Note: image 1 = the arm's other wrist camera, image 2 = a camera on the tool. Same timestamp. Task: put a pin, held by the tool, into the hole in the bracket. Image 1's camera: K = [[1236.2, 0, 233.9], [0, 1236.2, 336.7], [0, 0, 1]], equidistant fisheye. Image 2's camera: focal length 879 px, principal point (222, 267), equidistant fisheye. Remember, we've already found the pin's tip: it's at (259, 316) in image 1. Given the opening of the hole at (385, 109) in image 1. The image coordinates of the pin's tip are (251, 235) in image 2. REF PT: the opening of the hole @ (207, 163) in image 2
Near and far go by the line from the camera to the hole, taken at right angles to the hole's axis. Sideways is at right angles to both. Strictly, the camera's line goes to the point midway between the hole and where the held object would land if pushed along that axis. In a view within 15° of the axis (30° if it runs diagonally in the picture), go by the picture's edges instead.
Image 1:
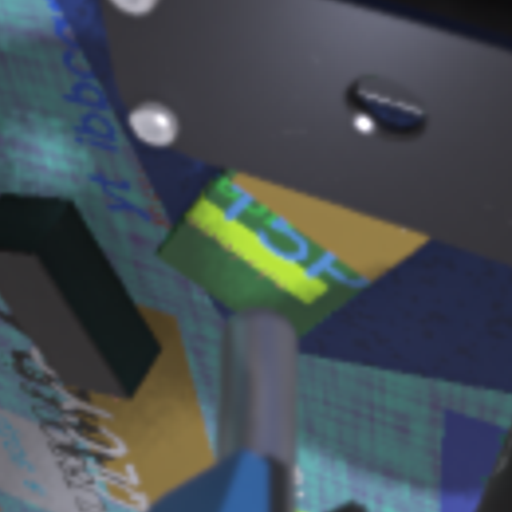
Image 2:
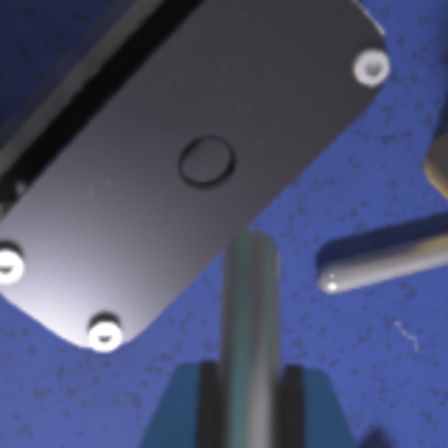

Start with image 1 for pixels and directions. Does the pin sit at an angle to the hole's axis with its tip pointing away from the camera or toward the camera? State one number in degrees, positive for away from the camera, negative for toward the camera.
14
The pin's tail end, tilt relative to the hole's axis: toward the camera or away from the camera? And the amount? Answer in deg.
14° toward
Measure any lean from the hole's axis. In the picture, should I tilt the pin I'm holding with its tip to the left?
No
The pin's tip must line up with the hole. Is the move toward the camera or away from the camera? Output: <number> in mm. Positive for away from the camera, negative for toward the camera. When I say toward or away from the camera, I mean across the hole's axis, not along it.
-1.3
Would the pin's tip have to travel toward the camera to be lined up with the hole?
Yes
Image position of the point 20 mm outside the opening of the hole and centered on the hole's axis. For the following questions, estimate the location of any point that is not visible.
(312, 237)
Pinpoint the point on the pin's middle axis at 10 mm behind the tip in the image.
(257, 397)
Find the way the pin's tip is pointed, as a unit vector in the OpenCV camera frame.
[0.03, -0.77, 0.64]
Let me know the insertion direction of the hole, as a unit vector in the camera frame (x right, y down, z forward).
[0.44, -0.76, 0.48]
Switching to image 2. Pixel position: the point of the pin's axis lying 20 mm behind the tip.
(250, 358)
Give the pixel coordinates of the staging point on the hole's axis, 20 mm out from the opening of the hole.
(234, 213)
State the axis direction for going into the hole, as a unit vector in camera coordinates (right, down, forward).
[-0.21, -0.47, 0.86]
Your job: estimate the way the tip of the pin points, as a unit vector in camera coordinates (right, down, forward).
[0.03, -0.77, 0.64]
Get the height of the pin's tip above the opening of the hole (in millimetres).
30.4
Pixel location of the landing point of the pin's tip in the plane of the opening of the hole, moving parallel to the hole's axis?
(207, 155)
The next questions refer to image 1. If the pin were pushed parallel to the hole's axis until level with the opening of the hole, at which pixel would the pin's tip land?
(376, 113)
